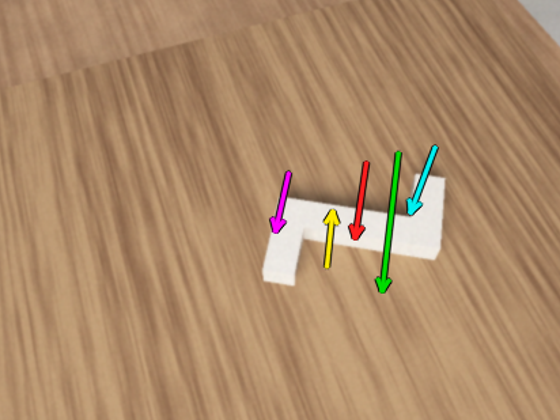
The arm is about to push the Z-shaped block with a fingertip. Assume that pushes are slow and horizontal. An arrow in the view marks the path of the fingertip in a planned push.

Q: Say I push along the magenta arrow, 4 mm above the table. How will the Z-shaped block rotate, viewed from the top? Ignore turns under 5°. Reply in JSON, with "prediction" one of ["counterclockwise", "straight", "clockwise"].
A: {"prediction": "counterclockwise"}
